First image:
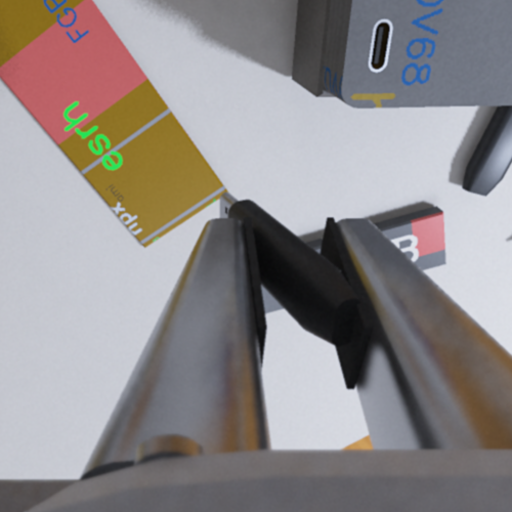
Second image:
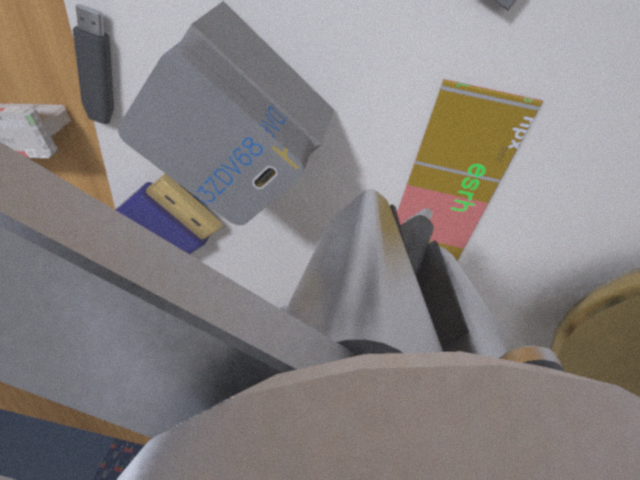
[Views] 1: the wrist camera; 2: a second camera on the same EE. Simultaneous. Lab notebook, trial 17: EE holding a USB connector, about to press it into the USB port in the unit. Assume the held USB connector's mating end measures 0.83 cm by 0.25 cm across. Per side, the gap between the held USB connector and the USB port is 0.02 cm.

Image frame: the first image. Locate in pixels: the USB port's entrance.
(380, 46)

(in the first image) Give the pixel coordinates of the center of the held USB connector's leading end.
(224, 211)

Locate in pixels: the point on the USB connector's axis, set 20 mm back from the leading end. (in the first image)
(275, 257)

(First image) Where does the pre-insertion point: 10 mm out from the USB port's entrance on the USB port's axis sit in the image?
(403, 53)

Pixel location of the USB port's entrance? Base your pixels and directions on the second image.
(264, 177)

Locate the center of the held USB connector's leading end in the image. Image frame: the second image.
(417, 218)

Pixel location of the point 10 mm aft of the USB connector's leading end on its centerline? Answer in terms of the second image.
(409, 237)

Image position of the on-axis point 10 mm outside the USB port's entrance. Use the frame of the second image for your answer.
(253, 199)

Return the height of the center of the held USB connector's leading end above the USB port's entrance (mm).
10.5

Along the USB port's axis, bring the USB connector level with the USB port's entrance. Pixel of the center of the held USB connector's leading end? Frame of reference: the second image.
(418, 193)

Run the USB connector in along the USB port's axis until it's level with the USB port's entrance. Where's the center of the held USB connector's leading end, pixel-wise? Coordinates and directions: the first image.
(218, 191)

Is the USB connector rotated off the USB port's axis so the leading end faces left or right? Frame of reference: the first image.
left

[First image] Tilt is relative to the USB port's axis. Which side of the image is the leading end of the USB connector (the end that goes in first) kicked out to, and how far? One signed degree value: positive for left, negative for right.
16°

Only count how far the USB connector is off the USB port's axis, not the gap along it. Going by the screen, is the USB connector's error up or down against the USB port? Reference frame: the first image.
The error is down on the screen.

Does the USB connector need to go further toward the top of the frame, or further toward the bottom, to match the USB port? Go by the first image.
Further toward the top

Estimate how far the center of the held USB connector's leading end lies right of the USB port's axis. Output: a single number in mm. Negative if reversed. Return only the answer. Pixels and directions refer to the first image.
-30.7

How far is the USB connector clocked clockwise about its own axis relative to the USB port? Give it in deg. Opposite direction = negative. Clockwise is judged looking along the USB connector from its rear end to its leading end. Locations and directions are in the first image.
0

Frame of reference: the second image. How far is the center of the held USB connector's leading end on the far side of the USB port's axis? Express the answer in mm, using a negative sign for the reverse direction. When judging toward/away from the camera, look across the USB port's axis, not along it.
-8.2

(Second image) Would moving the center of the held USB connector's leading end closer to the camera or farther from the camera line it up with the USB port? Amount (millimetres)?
8.2 mm farther

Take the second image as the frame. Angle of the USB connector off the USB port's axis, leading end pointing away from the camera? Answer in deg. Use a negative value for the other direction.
+9

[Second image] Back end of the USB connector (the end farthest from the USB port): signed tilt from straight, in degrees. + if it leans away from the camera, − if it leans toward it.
-9°
